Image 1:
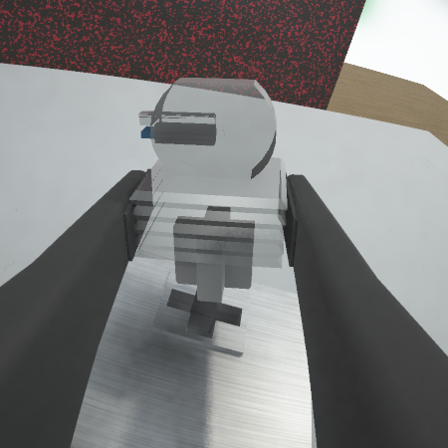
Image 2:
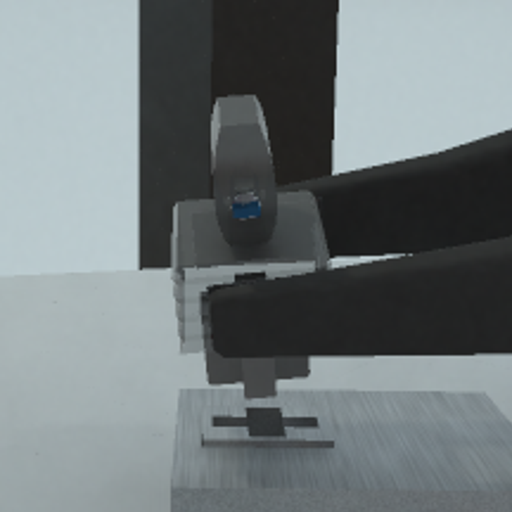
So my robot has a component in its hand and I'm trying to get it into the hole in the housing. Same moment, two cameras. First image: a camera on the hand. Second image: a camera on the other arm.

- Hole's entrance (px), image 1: (205, 307)
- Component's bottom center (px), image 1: (214, 280)
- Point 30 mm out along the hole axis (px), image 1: (229, 237)
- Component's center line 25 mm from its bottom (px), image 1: (214, 207)
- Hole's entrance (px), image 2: (265, 421)
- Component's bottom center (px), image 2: (258, 374)
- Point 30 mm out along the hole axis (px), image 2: (268, 291)
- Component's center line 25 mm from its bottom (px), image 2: (250, 272)
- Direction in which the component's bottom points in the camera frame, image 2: [0.07, 0.87, 0.49]
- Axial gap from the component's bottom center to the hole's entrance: 11.1 mm
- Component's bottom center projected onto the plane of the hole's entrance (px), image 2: (257, 421)
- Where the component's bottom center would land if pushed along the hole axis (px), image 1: (206, 303)

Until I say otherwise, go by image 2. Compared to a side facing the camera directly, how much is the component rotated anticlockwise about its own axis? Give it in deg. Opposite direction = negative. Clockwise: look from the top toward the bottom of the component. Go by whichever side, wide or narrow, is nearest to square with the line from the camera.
0.7

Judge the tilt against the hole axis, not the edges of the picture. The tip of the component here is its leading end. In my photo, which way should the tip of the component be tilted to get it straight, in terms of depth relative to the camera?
Toward the camera

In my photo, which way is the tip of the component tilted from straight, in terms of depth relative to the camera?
Away from the camera

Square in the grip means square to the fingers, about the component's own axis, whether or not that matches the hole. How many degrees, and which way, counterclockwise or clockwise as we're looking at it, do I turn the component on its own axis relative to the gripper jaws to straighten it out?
4.3 degrees counterclockwise

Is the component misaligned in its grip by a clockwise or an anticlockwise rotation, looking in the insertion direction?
Clockwise

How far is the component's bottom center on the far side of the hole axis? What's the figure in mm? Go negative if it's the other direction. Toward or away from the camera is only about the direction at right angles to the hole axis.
0.0

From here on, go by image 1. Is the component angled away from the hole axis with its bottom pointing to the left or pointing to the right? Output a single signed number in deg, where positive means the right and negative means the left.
15.3

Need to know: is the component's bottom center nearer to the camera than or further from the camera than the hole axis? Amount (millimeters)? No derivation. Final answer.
1.8 mm further

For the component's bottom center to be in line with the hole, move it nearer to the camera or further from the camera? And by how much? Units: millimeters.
1.8 mm nearer

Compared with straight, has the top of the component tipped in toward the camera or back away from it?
It has tipped 4.8 degrees back away from the camera.

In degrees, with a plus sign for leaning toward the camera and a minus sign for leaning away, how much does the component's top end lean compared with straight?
-4.8°
